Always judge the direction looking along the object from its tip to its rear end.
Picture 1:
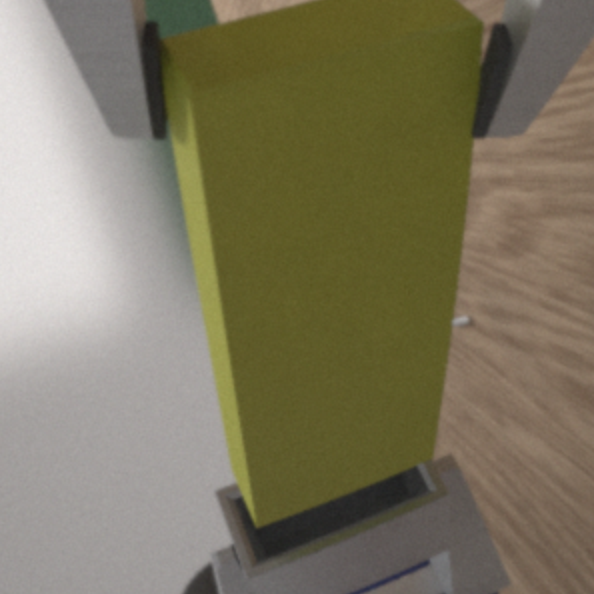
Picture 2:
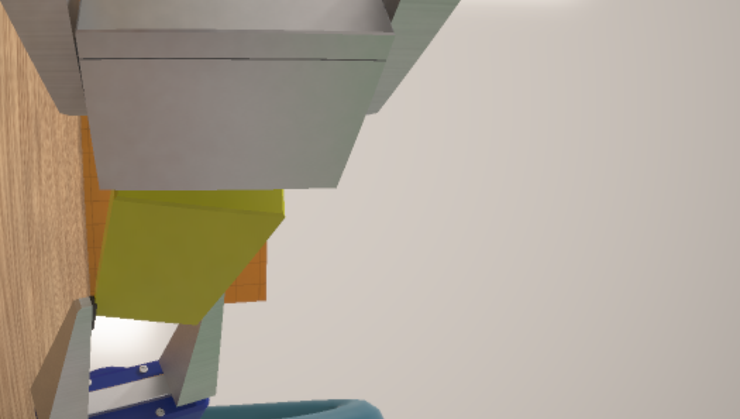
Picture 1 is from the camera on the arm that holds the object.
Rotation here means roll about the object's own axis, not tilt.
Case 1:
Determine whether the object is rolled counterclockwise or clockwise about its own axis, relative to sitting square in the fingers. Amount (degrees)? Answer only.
clockwise, 20 deg
